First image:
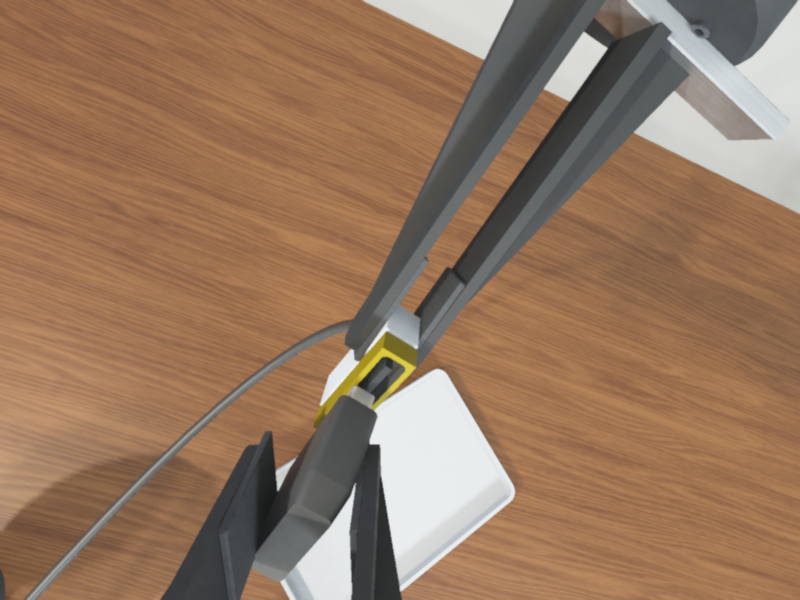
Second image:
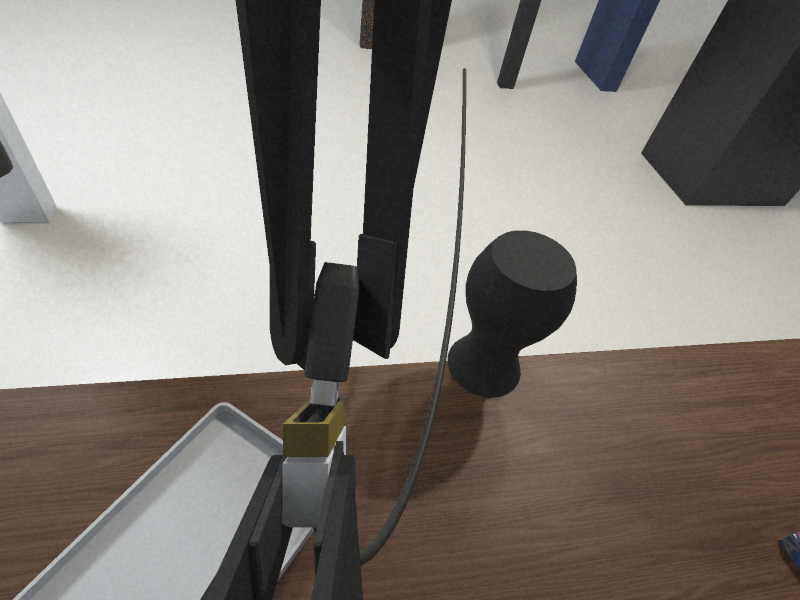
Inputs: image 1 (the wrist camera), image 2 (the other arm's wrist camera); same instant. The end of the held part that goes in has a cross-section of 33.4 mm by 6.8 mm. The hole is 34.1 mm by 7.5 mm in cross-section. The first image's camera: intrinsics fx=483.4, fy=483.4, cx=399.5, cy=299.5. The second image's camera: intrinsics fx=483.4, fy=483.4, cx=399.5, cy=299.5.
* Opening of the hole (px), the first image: (361, 399)
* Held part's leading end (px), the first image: (338, 426)
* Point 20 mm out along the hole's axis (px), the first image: (348, 457)
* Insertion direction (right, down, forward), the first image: [0.09, -0.53, 0.84]
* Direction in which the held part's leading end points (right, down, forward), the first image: [0.20, -0.48, 0.85]
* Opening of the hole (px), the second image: (319, 408)
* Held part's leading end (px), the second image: (326, 395)
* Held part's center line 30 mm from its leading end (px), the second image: (339, 294)
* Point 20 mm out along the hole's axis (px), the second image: (319, 333)
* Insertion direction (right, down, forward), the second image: [0.00, 1.00, -0.04]
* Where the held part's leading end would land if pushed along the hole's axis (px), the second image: (326, 401)
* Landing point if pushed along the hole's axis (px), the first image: (339, 422)
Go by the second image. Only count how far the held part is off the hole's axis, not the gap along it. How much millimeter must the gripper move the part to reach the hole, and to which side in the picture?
2.0 mm to the left
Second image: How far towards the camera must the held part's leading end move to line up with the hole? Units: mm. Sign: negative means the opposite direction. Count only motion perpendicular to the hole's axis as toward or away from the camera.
11.5
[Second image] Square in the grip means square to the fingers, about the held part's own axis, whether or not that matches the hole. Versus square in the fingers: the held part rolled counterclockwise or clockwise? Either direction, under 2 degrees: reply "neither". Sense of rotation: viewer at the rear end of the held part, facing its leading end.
Clockwise
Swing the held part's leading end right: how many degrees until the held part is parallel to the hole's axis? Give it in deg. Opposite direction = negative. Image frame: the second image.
7
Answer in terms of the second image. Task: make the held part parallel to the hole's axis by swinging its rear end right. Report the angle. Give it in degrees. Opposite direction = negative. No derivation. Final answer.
-7
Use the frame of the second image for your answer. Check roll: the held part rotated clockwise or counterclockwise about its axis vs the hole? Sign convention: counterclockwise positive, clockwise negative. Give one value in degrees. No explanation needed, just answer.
5
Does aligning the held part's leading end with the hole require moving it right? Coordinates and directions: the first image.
Yes
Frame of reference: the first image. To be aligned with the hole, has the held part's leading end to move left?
No
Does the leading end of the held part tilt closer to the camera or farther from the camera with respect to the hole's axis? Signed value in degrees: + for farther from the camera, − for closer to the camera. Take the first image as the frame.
1
